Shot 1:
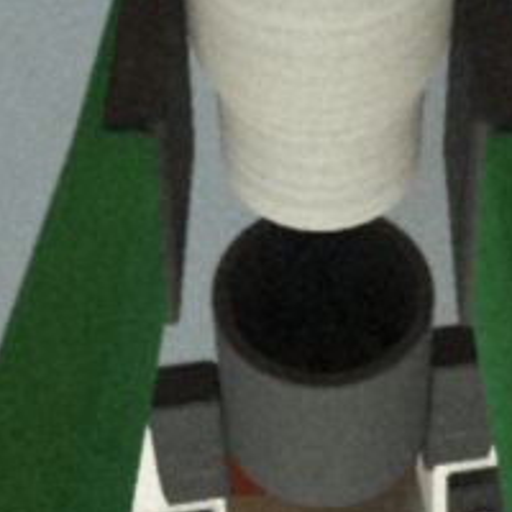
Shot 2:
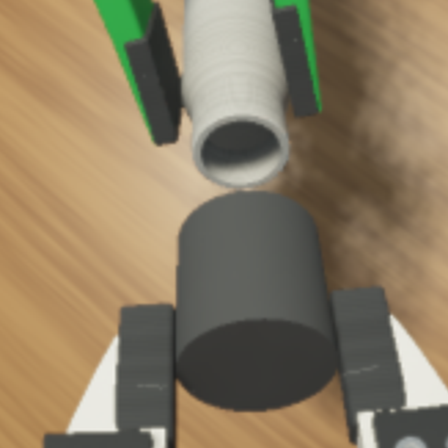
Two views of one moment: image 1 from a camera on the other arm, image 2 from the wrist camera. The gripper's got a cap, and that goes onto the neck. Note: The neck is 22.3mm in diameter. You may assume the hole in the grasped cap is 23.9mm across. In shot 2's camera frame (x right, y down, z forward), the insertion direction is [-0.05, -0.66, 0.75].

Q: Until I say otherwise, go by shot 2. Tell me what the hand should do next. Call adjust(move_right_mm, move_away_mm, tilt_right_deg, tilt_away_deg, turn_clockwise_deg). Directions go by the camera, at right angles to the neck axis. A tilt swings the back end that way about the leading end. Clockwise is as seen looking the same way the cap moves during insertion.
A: adjust(0.0, 0.0, 0, 0, 0)
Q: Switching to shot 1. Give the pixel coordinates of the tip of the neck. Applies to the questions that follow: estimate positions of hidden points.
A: (320, 152)
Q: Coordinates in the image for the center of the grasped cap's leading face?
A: (322, 290)
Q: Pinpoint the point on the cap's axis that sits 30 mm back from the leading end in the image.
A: (324, 412)
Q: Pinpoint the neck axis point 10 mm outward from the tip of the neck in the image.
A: (321, 205)
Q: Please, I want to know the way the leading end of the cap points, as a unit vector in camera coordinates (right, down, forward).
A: [-0.03, -0.67, -0.74]
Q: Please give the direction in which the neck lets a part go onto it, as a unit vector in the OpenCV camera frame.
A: [-0.03, -0.67, -0.74]
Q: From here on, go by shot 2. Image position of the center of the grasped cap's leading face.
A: (247, 242)
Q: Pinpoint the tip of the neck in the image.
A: (241, 153)
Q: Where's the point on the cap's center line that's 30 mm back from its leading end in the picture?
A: (257, 367)
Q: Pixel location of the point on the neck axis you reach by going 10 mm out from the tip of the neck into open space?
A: (243, 182)
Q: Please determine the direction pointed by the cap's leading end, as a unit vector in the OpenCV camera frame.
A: [-0.05, -0.66, 0.75]
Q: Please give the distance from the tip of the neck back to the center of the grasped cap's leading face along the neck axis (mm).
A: 27.7 mm
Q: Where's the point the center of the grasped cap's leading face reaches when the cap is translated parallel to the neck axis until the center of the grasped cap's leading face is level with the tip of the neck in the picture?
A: (241, 153)
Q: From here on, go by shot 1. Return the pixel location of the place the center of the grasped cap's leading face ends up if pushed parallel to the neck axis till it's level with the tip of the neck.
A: (320, 152)
